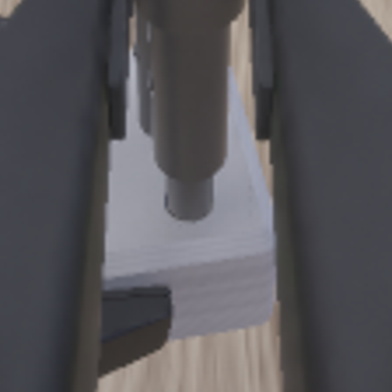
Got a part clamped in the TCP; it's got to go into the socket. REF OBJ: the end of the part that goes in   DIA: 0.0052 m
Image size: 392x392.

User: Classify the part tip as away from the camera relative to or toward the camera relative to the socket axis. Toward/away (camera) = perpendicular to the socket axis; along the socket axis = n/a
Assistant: Toward
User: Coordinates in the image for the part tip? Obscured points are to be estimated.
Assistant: [189, 203]
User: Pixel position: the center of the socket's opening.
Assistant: [189, 200]
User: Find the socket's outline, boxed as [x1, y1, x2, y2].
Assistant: [163, 179, 214, 222]
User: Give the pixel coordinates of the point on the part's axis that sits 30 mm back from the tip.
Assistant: [190, 17]
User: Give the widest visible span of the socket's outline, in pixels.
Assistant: 51 px
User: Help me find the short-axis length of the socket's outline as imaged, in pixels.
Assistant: 42 px
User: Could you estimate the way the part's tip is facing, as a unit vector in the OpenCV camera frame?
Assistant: [0.00, 0.76, 0.66]
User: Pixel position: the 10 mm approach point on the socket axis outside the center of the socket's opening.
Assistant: [189, 146]
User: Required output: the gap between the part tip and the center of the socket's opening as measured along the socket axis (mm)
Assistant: 1.6 mm
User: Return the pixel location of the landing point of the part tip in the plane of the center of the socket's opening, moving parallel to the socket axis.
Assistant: [189, 211]
